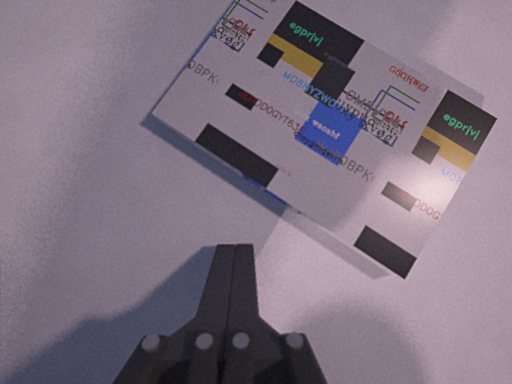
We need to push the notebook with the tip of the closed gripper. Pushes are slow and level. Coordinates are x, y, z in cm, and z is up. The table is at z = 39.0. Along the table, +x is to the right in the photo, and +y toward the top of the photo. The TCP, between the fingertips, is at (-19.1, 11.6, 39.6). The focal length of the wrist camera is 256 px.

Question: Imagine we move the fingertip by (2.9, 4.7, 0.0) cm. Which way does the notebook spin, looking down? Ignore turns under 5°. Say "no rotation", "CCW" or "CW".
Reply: no rotation
